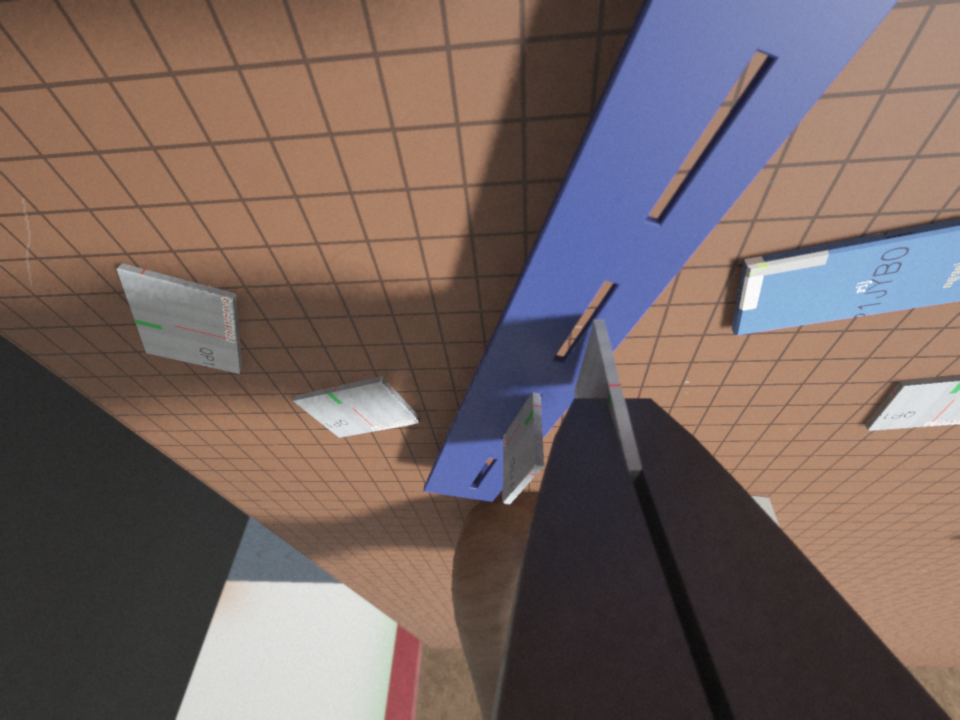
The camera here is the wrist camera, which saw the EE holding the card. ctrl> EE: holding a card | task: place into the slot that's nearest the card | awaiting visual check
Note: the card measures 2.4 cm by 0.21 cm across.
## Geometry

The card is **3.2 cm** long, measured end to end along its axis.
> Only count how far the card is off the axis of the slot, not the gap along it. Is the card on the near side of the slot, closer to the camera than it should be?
No
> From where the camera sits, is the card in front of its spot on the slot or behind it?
behind
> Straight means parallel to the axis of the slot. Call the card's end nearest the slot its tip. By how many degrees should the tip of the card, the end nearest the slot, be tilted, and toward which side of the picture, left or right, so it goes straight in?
2.6° to the right
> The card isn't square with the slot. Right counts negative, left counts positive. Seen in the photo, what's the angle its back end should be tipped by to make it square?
2.6°
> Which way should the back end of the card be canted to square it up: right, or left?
It should be canted left.
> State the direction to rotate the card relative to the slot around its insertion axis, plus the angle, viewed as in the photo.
clockwise, 15.6°
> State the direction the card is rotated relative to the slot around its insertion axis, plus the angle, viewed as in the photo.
counterclockwise, 15.6°
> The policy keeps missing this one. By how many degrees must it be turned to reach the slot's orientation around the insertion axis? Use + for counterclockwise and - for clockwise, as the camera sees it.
-15.6°
